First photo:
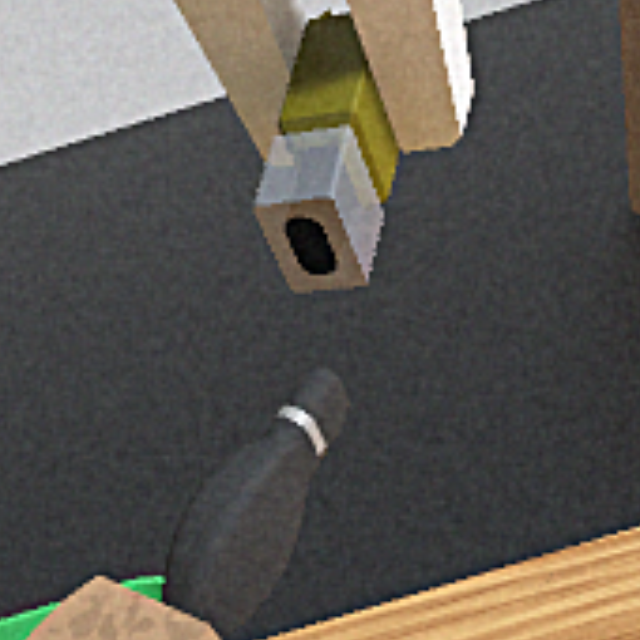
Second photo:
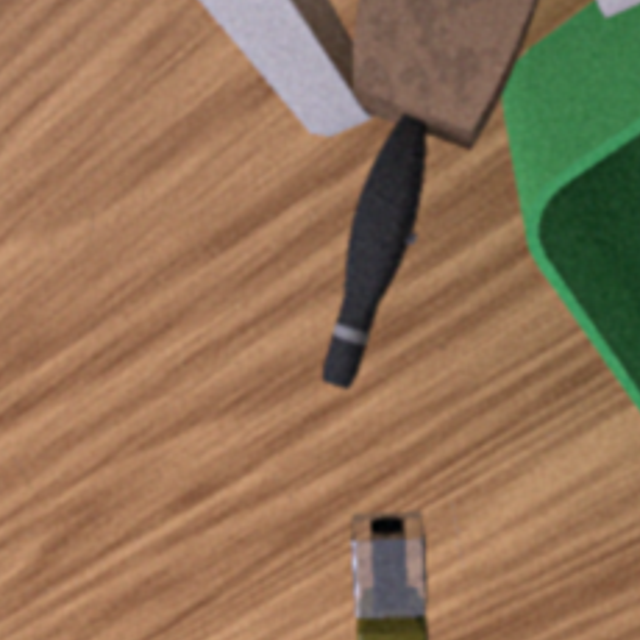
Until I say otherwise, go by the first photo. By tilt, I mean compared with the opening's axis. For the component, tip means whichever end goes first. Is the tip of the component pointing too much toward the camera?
Yes
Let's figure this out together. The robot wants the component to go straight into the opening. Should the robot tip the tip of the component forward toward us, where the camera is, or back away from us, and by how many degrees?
Back away from us, 12 degrees.
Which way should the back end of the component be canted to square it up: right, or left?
It should be canted right.
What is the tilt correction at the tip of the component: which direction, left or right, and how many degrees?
Left, 16°
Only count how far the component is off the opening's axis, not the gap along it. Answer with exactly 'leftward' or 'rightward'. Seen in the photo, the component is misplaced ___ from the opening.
rightward
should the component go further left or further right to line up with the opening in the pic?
further left
